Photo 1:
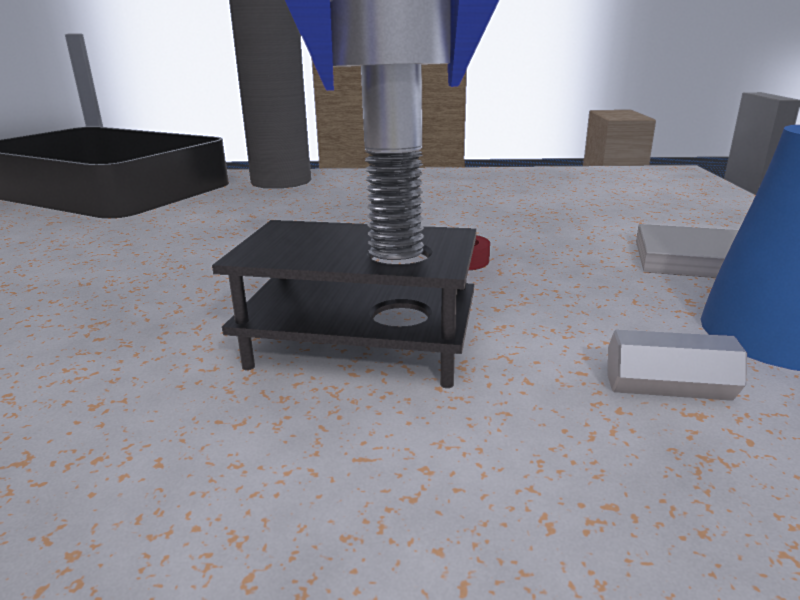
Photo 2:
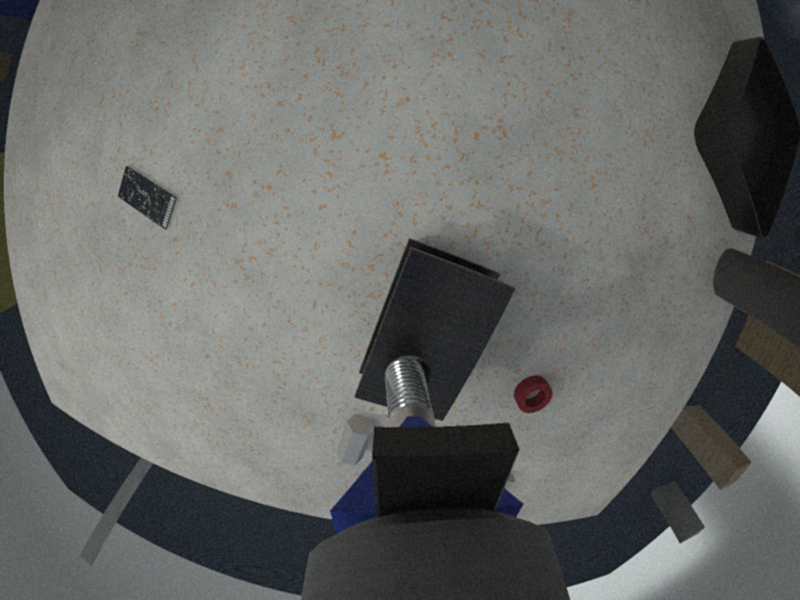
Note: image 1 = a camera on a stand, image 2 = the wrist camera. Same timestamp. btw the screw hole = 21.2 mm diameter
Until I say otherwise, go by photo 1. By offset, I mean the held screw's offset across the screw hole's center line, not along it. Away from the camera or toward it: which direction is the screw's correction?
Away from the camera.
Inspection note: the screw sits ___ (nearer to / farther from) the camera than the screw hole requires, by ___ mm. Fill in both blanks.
Nearer to, 2.5 mm
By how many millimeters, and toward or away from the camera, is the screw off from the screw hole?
2.5 mm toward the camera.
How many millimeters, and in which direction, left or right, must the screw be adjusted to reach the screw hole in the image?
1.2 mm, right
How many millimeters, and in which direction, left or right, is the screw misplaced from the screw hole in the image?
1.2 mm, left
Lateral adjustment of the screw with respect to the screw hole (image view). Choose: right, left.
Right
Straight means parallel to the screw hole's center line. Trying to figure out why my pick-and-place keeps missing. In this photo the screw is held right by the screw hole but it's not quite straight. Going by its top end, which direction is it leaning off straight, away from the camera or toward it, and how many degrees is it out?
Away from the camera, 4°
